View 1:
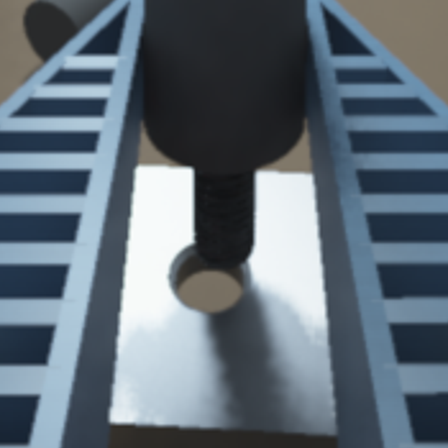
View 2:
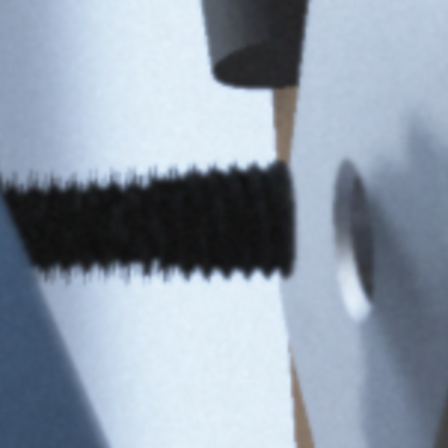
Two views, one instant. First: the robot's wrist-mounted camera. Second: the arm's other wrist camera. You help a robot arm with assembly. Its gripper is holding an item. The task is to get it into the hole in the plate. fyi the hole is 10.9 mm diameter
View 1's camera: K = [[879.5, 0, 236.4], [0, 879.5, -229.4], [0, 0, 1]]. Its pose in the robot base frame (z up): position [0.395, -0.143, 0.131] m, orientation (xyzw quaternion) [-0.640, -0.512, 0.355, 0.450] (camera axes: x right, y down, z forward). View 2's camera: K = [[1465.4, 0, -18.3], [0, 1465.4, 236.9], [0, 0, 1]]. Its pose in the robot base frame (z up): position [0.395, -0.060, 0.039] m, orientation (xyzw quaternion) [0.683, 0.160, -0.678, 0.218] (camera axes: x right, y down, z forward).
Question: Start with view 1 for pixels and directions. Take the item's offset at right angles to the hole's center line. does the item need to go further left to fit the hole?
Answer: yes
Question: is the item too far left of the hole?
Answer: no
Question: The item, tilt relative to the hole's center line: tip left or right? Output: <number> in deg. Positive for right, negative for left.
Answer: 0
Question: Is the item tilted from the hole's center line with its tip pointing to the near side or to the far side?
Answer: Near side
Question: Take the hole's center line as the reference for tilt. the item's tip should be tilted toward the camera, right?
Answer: no
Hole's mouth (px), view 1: (209, 274)
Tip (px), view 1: (224, 245)
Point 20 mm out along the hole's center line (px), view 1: (209, 173)
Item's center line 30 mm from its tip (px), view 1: (224, 77)
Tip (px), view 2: (288, 219)
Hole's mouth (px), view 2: (352, 240)
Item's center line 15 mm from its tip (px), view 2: (99, 226)
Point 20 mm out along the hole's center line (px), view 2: (104, 260)
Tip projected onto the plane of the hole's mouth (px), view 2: (353, 214)
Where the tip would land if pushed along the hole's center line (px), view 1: (224, 270)
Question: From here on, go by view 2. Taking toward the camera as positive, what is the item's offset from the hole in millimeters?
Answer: 1.1 mm
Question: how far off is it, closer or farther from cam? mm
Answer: closer, 1.1 mm
